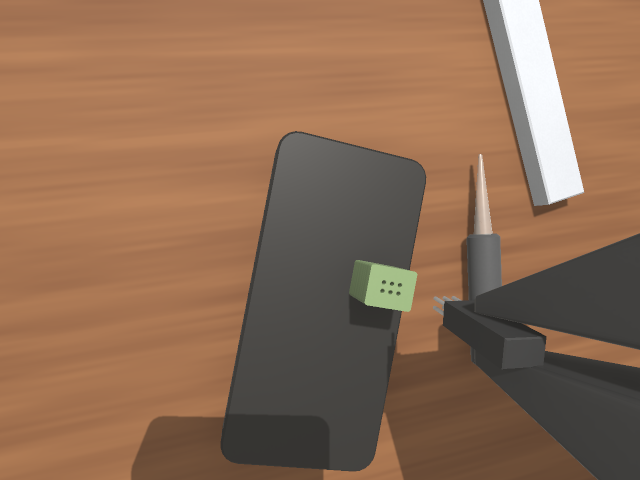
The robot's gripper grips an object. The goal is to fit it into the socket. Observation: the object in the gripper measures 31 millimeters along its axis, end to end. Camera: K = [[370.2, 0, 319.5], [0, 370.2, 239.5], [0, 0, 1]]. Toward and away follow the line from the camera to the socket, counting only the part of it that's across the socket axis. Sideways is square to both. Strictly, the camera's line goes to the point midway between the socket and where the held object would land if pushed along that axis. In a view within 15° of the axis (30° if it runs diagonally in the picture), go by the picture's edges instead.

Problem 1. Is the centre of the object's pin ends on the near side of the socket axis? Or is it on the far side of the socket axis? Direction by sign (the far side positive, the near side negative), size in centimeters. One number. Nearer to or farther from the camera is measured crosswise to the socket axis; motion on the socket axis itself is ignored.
+0.95
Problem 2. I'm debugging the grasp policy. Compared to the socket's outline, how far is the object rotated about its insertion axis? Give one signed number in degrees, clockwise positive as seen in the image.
-11°
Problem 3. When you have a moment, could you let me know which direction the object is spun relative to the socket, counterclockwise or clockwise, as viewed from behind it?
Counterclockwise
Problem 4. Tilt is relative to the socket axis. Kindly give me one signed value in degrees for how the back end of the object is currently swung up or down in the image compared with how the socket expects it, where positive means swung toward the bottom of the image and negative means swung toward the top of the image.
+7°
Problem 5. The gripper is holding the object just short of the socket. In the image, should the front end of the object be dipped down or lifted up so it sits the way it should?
down
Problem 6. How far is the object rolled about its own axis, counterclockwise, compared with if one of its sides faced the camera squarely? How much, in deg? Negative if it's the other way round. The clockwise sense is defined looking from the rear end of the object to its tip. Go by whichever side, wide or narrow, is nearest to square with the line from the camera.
+31
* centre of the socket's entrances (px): (391, 288)
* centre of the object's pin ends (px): (443, 302)
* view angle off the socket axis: 24 degrees
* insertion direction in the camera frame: [-0.19, -0.02, 0.98]
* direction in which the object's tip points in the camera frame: [-0.16, -0.14, 0.98]
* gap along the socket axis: 1.31 cm
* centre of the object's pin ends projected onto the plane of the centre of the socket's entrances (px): (421, 294)
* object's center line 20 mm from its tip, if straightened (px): (493, 320)
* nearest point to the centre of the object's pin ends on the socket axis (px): (410, 295)
